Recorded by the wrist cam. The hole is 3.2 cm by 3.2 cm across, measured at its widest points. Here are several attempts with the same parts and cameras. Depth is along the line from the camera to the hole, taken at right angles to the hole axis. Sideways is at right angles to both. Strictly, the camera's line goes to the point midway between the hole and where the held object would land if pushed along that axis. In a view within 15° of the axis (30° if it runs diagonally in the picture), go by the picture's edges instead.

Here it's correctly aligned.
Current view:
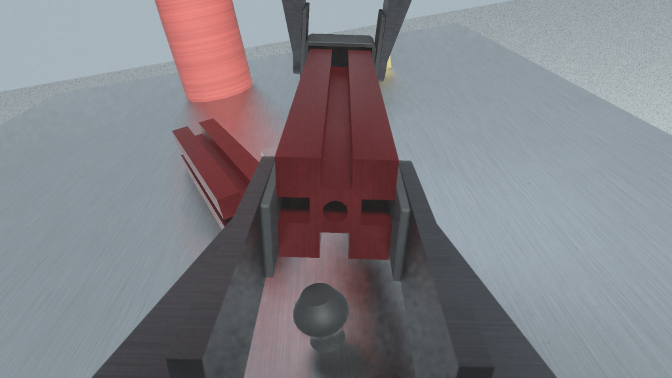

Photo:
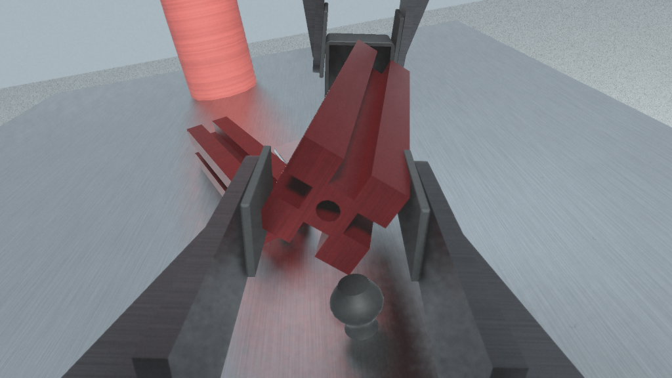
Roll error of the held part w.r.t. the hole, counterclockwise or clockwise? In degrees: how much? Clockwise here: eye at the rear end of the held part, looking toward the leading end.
Clockwise, 27.9 degrees
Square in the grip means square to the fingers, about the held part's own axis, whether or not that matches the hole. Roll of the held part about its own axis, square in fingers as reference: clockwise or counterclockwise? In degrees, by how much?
Clockwise, 28.0 degrees
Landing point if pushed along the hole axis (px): [366, 75]

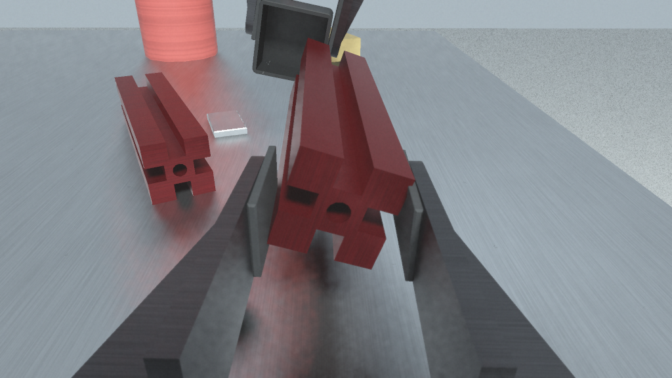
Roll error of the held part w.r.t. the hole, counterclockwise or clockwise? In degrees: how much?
Clockwise, 8.0 degrees
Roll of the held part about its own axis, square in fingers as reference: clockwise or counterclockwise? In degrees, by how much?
Clockwise, 17.8 degrees
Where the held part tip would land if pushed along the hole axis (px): [327, 74]

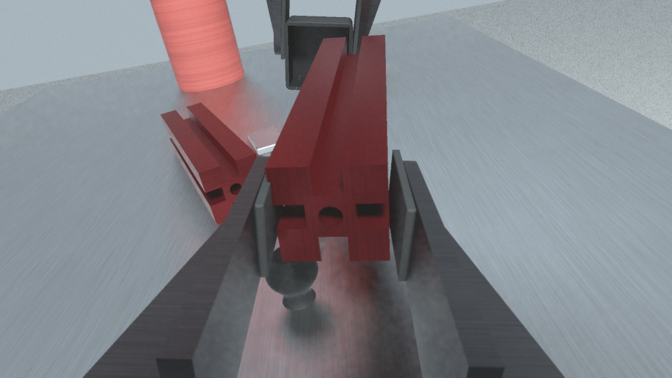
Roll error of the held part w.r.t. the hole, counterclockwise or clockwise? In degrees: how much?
Counterclockwise, 6.0 degrees
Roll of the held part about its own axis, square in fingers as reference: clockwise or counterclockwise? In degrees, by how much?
Counterclockwise, 6.2 degrees
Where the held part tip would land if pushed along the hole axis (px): [355, 59]

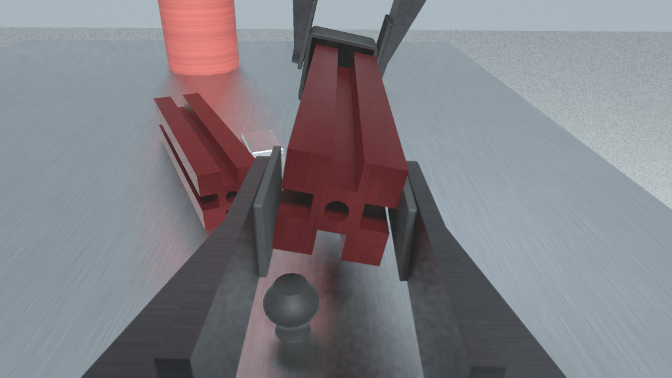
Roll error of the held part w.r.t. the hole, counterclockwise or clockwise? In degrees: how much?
Counterclockwise, 0.4 degrees
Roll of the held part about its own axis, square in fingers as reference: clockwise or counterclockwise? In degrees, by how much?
Clockwise, 9.7 degrees
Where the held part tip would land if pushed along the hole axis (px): [340, 77]

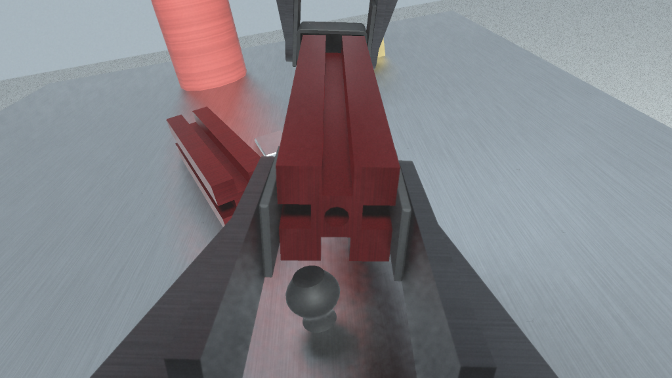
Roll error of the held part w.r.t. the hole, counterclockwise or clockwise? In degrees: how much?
0.0 degrees
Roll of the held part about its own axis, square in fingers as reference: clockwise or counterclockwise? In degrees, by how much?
Clockwise, 0.1 degrees
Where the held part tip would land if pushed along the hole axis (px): [333, 61]

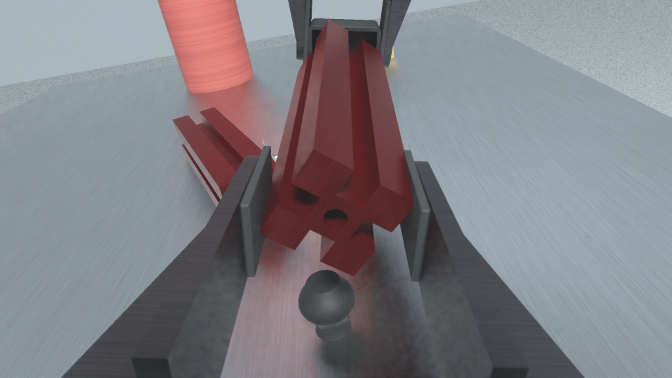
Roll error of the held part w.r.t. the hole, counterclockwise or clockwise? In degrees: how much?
Clockwise, 29.5 degrees
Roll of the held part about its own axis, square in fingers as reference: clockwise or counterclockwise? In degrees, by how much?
Clockwise, 29.5 degrees
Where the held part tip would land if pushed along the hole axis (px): [338, 60]

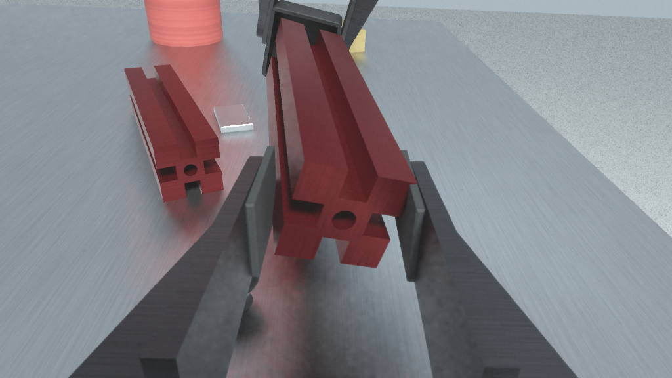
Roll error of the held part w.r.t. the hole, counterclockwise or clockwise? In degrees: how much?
Clockwise, 4.5 degrees
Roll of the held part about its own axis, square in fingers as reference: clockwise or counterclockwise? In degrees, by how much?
Clockwise, 16.7 degrees
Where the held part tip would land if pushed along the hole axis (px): [304, 51]
